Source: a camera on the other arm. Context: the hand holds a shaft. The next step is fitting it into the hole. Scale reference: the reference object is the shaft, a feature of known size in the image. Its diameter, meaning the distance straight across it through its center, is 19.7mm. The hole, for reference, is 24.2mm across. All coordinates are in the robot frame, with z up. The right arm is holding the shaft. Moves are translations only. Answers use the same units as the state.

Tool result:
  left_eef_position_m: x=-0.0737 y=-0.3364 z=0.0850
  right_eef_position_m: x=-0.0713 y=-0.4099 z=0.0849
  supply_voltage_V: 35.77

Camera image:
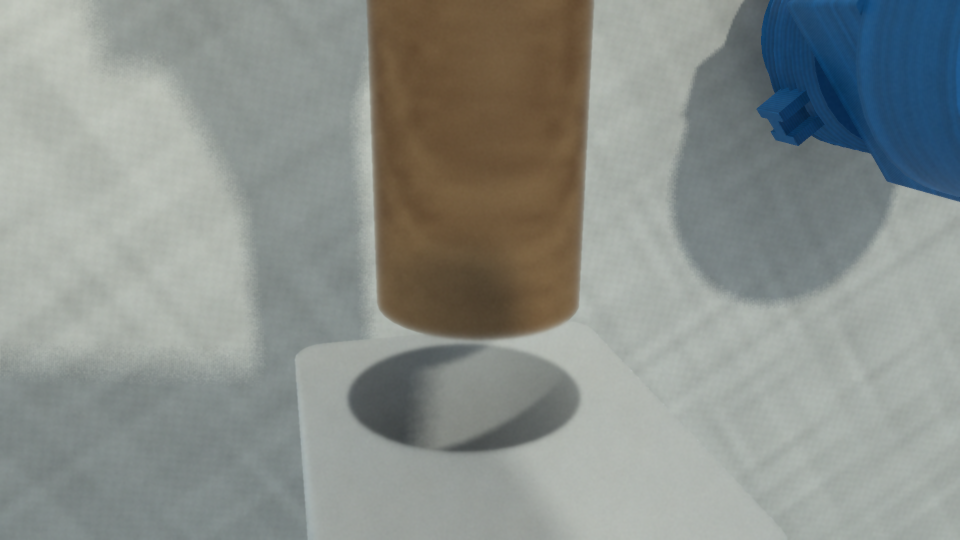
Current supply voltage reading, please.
35.77 V
